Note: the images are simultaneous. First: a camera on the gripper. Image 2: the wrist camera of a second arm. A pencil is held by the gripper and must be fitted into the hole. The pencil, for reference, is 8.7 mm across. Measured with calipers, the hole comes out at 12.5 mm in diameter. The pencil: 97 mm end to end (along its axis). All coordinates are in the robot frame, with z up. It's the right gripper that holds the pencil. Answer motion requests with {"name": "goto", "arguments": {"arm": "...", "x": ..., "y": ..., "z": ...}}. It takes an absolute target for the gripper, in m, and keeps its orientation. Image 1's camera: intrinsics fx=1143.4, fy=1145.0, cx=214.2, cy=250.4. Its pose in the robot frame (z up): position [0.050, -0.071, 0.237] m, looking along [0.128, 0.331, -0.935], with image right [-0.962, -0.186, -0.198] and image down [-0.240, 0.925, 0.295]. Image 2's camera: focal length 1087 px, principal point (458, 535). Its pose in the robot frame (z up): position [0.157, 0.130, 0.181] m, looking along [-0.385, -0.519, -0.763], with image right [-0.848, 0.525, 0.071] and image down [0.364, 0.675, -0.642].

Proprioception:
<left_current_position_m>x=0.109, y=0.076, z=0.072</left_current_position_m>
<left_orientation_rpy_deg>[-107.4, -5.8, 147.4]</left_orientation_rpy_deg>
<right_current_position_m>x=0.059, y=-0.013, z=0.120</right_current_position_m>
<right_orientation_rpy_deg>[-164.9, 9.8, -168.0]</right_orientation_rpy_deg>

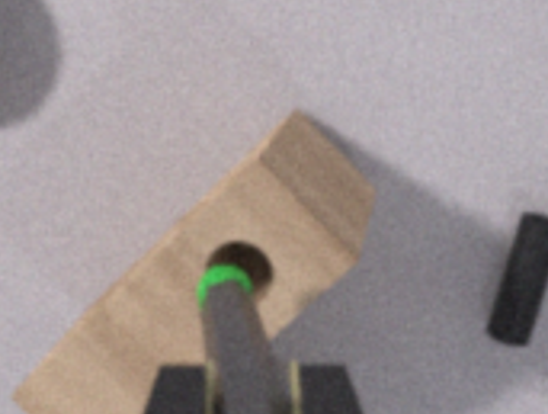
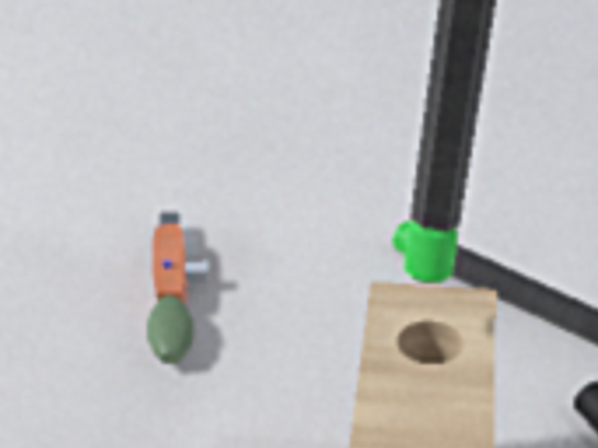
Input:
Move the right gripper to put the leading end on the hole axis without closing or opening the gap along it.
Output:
{"name": "goto", "arguments": {"arm": "right", "x": 0.059, "y": -0.011, "z": 0.120}}
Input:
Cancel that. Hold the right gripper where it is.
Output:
{"name": "goto", "arguments": {"arm": "right", "x": 0.059, "y": -0.013, "z": 0.120}}
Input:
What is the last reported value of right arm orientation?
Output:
[-164.9, 9.8, -168.0]
